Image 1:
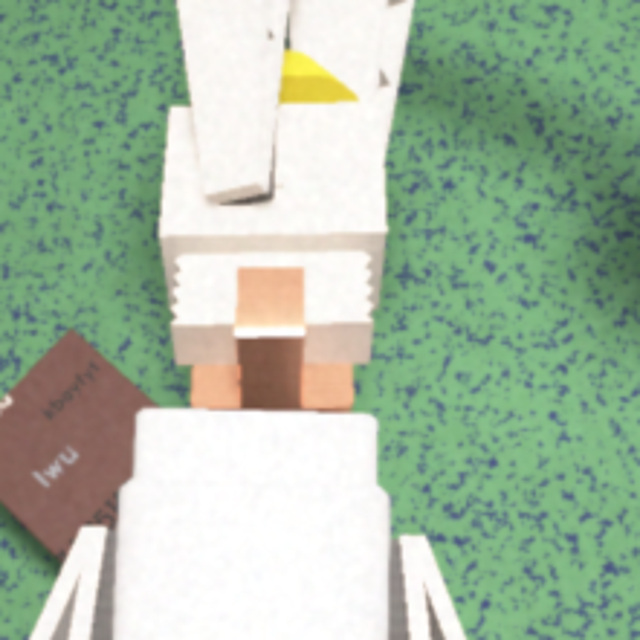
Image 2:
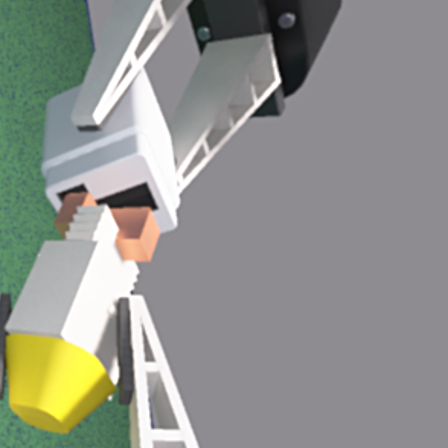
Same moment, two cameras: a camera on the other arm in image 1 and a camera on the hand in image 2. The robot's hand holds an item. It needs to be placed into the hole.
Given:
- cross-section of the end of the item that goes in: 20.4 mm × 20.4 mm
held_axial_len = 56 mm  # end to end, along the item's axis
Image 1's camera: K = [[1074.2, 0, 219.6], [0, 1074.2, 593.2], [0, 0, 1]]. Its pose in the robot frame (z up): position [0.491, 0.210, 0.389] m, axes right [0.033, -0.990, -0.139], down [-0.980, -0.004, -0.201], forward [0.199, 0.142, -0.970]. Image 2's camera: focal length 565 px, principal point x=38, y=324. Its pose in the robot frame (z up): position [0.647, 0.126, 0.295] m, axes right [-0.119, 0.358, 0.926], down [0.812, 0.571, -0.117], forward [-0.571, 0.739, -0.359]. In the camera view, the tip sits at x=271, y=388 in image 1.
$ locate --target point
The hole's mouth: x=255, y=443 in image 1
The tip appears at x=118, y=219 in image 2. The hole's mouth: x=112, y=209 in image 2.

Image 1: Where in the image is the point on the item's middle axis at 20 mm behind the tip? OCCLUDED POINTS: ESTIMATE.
x=273, y=267
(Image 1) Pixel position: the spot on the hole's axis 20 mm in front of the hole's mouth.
x=260, y=288
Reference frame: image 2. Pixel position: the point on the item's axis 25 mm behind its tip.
x=86, y=300
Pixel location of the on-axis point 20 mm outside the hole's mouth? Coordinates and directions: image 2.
x=114, y=265
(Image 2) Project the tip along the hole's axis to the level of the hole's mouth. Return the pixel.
x=117, y=202
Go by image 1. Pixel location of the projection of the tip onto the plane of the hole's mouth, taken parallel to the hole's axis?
x=269, y=439
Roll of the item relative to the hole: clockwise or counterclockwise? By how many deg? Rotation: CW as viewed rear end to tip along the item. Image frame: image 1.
3° clockwise
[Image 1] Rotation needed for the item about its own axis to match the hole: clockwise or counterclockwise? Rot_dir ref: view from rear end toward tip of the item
Counterclockwise
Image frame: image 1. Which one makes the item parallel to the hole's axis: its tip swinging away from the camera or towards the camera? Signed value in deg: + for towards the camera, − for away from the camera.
-20
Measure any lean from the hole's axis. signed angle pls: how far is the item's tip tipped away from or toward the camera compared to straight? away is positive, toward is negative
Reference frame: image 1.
-20°
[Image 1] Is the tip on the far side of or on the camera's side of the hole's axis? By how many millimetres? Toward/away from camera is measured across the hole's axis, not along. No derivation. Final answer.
2 mm to the camera's side
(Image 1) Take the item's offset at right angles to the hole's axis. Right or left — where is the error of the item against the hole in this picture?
Right
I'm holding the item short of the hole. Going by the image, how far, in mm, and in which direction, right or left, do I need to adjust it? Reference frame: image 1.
2 mm, left
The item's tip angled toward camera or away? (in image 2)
toward
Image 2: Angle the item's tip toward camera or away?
away
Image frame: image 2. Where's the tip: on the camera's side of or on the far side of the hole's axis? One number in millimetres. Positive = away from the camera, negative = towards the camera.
-2
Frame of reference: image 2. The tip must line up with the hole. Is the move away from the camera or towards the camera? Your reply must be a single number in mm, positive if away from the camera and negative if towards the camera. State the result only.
2
